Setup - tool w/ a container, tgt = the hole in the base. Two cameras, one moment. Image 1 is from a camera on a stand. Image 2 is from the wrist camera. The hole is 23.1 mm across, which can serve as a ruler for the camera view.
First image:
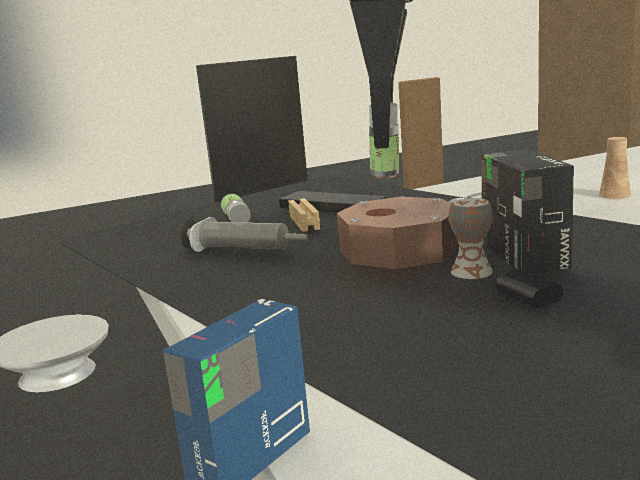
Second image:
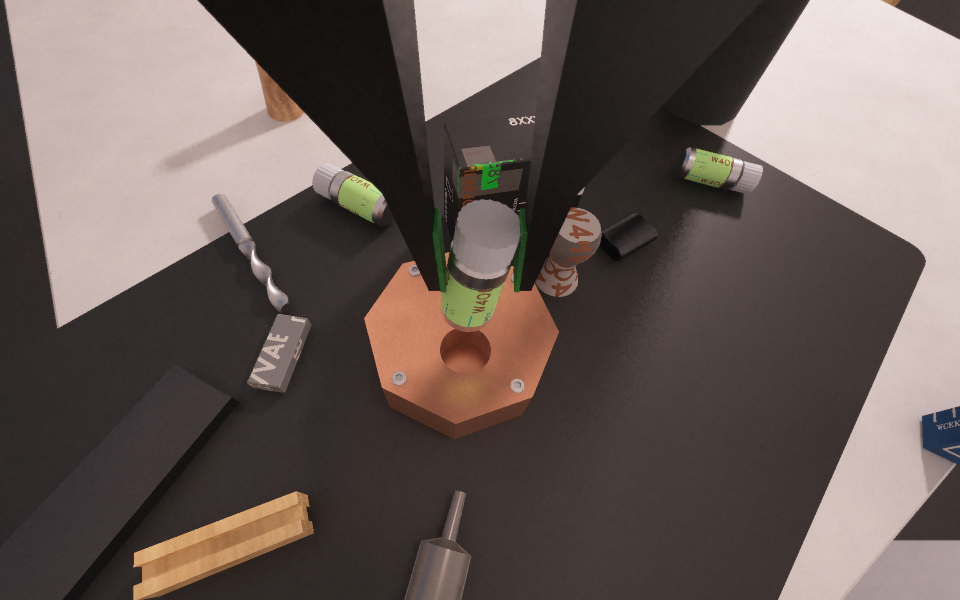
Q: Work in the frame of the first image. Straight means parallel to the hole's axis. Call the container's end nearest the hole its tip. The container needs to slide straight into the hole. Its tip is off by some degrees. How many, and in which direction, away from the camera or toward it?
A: 5.8 degrees, away from the camera.

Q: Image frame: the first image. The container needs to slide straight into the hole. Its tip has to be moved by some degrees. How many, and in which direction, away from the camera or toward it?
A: 5.8 degrees, toward the camera.

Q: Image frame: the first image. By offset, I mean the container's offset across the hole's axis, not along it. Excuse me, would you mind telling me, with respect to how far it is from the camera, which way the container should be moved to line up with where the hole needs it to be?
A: Nearer the camera

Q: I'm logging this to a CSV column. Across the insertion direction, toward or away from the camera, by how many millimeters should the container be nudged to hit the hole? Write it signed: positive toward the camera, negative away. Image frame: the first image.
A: 0.8

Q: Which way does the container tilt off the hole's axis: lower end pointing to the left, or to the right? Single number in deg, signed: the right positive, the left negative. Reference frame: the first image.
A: -2.0

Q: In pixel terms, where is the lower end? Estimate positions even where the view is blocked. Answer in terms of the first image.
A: (384, 174)

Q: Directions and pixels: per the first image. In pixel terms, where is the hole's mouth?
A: (380, 212)

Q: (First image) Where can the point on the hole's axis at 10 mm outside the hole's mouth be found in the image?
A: (379, 199)

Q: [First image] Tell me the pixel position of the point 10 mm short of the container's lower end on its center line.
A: (384, 161)

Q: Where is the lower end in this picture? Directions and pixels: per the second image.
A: (465, 311)

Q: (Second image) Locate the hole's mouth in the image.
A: (465, 349)

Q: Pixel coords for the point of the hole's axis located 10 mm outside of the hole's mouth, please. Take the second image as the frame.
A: (466, 340)

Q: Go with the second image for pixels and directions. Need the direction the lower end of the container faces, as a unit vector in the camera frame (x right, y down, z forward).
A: [-0.17, 0.53, 0.83]

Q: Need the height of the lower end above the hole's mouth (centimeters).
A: 2.77

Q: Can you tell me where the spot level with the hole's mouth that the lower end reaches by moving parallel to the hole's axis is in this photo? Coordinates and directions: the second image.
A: (463, 340)

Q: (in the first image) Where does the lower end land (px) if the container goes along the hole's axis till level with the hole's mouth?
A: (387, 211)

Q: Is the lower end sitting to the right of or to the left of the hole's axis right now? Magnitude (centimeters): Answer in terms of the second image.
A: 0.15 cm left

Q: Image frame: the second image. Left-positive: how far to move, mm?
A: -1.5 mm
